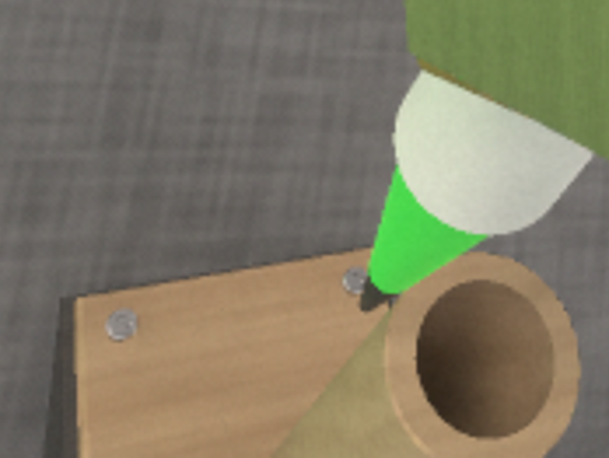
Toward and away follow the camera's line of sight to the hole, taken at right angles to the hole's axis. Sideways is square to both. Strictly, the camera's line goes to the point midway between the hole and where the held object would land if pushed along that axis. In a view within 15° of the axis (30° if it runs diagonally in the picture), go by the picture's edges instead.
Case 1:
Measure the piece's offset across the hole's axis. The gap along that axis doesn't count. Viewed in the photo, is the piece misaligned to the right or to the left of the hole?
Left
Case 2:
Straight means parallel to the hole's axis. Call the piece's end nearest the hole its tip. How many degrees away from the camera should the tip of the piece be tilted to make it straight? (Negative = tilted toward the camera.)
-3°
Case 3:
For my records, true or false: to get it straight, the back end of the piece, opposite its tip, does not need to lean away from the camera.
False
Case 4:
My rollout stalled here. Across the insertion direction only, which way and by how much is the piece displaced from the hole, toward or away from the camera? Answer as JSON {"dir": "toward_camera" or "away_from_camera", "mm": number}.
{"dir": "toward_camera", "mm": 12.4}
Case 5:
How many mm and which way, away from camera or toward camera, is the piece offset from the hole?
12.4 mm toward the camera.
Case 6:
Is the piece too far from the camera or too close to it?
Too close to the camera, by 12.4 mm.
